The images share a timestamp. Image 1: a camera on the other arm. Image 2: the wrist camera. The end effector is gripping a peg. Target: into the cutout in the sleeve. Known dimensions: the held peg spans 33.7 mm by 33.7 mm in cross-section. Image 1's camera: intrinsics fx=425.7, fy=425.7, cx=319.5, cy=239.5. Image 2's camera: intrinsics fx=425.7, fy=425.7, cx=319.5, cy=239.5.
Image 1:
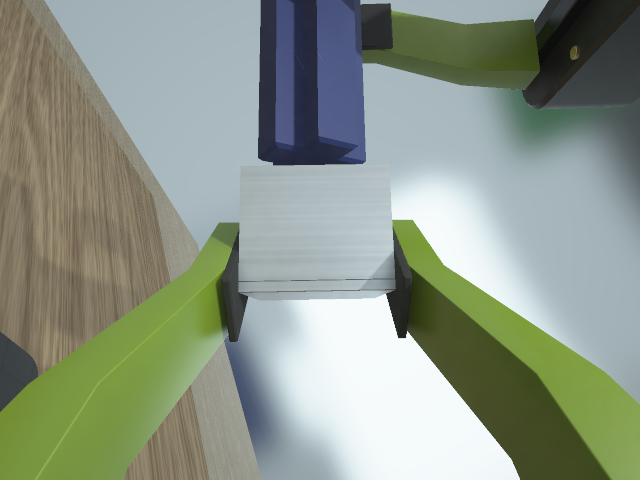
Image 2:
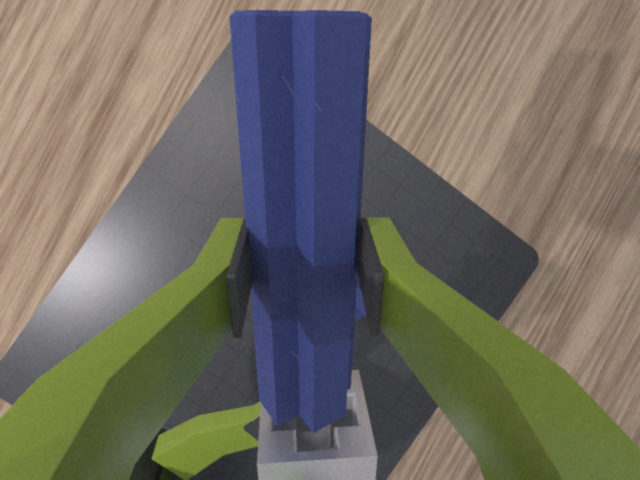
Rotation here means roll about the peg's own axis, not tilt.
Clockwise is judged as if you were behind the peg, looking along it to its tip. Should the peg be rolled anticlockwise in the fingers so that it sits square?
no
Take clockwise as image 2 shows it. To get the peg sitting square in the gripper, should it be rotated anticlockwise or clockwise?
clockwise
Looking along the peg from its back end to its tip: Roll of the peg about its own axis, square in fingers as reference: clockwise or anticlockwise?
anticlockwise
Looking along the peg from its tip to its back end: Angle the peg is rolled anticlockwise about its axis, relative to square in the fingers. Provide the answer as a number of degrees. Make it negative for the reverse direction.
-31.5
